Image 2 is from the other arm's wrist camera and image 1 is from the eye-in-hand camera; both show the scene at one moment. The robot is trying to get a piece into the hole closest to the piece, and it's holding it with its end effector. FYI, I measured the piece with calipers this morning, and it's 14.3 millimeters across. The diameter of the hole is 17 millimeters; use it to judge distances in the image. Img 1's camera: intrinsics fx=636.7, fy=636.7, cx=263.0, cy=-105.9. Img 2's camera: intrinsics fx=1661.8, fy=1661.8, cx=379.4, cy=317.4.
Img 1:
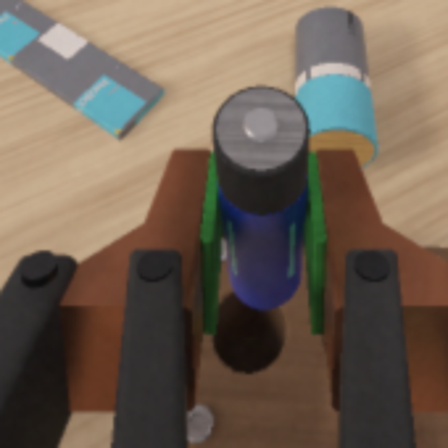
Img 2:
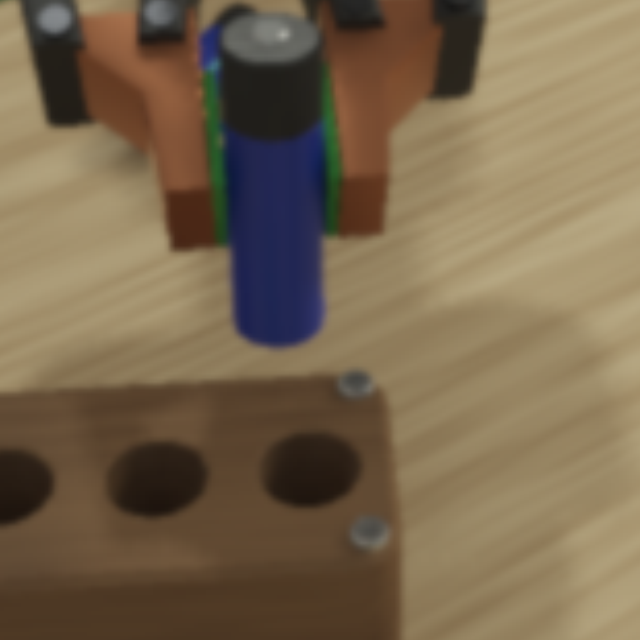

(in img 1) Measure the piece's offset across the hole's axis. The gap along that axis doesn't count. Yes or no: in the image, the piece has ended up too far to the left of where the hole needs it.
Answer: No
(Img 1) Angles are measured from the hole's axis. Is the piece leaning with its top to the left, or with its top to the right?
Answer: Top to the left
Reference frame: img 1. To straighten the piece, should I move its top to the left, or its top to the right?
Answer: Top to the right
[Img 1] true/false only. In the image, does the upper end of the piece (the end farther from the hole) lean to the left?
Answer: true
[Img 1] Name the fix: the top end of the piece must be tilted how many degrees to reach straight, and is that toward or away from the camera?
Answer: 2 degrees away from the camera
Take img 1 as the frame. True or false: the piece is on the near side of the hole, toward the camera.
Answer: True
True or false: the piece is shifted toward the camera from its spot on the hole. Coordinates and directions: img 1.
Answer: True
